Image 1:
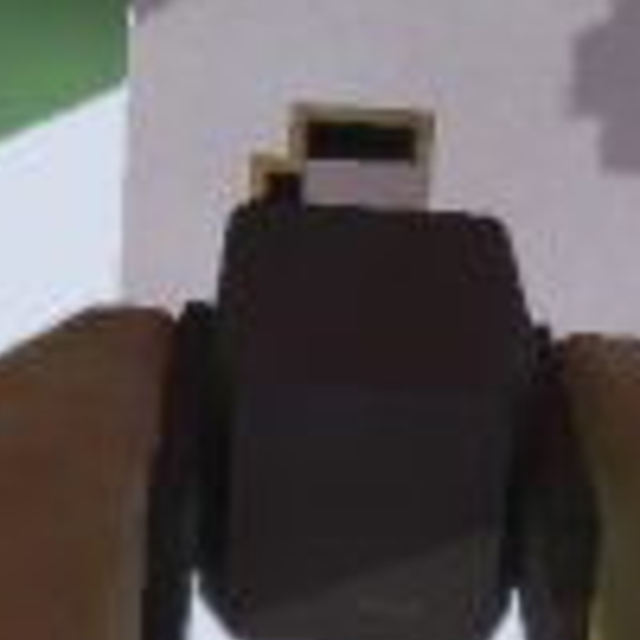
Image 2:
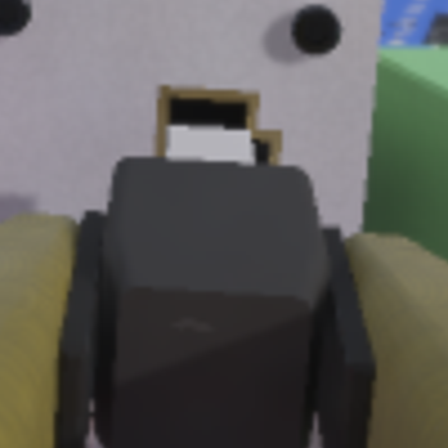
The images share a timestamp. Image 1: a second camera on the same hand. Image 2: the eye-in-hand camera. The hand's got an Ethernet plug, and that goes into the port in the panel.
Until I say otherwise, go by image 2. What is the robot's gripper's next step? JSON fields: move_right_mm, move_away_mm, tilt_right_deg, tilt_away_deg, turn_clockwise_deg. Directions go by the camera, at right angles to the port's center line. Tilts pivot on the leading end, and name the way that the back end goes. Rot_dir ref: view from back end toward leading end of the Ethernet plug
{"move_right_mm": 0.0, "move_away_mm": 0.0, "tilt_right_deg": 0, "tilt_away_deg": 0, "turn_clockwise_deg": 0}
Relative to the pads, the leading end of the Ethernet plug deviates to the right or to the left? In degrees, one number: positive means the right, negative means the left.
0
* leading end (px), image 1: (357, 259)
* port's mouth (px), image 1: (355, 217)
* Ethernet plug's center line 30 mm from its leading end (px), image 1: (363, 451)
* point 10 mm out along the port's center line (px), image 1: (358, 265)
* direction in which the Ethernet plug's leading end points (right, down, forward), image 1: [0.03, -0.31, 0.95]
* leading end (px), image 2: (204, 195)
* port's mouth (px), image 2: (204, 165)
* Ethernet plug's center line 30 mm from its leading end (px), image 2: (208, 333)
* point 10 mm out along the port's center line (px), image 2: (204, 200)
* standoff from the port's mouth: 9 mm
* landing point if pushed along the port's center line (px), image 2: (204, 165)
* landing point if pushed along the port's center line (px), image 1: (355, 217)
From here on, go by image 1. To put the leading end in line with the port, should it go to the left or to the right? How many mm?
0 mm
